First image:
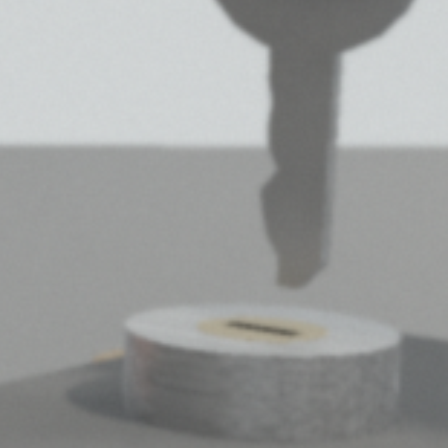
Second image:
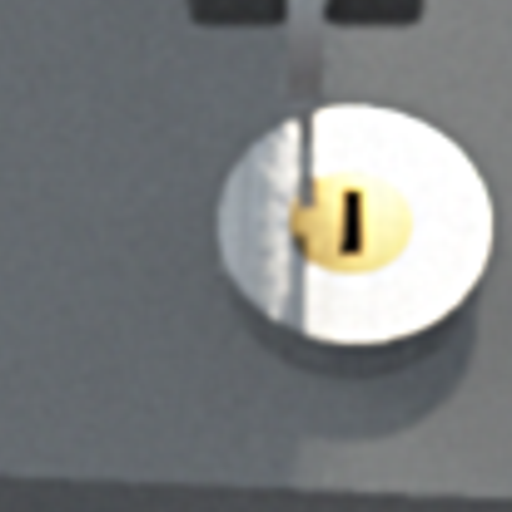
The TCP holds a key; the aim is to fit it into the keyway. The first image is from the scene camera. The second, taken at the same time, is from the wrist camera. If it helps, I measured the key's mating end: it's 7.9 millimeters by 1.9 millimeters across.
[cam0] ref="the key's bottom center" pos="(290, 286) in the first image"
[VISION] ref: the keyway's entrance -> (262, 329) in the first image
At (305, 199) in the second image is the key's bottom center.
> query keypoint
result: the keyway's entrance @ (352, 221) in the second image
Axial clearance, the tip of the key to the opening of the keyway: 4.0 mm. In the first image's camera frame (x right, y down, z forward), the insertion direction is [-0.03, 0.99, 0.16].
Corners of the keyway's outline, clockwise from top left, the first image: (220, 325), (234, 322), (304, 333), (290, 336)
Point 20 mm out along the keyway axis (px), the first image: (271, 139)
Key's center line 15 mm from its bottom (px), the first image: (299, 146)
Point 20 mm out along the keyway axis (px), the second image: (358, 110)
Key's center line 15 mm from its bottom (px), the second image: (305, 111)
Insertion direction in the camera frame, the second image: [0.00, 0.37, 0.93]
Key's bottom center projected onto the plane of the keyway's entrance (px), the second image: (305, 219)
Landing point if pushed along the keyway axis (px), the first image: (288, 323)
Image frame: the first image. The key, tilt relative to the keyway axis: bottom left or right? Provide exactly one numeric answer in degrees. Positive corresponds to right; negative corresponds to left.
-1
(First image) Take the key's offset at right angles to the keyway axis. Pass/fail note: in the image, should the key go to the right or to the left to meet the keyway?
To the left
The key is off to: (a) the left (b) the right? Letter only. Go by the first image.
b
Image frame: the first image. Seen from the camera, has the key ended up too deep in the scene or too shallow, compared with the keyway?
Too deep
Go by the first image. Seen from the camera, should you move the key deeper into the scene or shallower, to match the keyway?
Shallower
